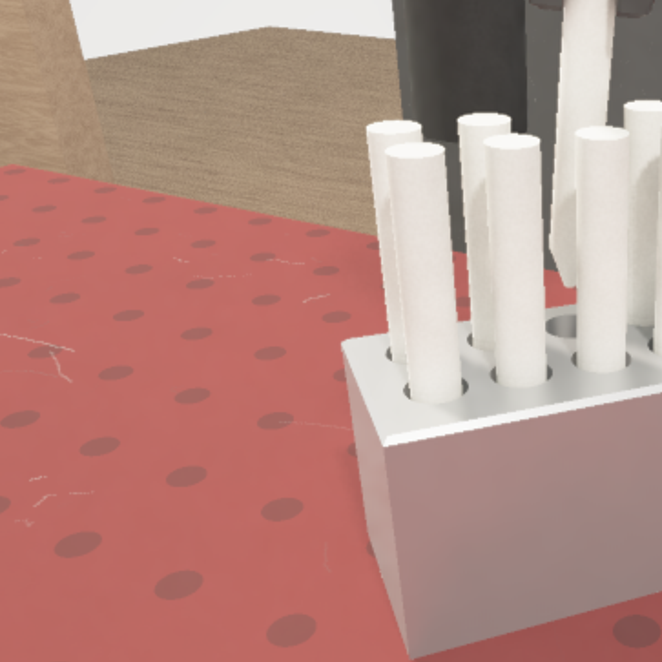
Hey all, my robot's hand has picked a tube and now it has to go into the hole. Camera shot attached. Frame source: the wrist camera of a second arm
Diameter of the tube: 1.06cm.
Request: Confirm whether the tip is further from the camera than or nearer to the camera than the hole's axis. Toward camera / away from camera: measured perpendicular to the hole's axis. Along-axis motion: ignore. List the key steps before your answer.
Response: Tip at (569, 285), hole at (571, 326)
Gap along the axis ≈ 7.2 mm
Pushed straight in, it lands at (569, 312)
Its miss has a component of 13.3 px further from the camera
Scale that way ≈ 1.73 px/mm
Offset = 13.3 / 1.73 = 7.7 mm
Final answer: further
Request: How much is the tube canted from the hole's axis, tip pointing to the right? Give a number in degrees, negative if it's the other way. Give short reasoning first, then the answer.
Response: Tip at (569, 285)
50 mm back along its center line: (585, 68)
If it were straight, that would be at (566, 66)
The difference has a component of 18.5 px to the right
At about 4.71 px/mm, that's 18.5 / 4.71 = 3.9 mm
Its upper end leans asin(3.9 / 50) = 4° that way, so its tip points to the left
Final answer: -4
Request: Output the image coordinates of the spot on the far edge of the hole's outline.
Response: (571, 314)
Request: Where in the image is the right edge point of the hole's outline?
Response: (600, 325)
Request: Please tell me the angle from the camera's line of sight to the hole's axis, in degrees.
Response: 65 deg
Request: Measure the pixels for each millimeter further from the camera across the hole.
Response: 1.8
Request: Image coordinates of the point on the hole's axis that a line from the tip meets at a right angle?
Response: (571, 297)
